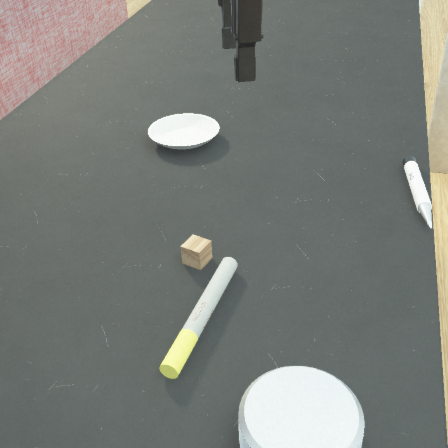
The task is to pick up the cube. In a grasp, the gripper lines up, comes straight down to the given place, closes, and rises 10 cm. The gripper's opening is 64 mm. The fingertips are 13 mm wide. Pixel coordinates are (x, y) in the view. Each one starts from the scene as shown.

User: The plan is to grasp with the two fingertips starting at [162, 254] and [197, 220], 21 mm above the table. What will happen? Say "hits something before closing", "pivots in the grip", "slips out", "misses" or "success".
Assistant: misses

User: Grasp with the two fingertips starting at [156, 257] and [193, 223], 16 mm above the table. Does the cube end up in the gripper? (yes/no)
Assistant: no

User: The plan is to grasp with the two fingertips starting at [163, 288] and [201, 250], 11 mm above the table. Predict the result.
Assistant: A finger hits the cube on the way in.

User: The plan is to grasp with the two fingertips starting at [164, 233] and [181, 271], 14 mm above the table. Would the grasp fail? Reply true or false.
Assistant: true

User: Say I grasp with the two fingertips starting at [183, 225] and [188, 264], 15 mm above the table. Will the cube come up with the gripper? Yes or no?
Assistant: No
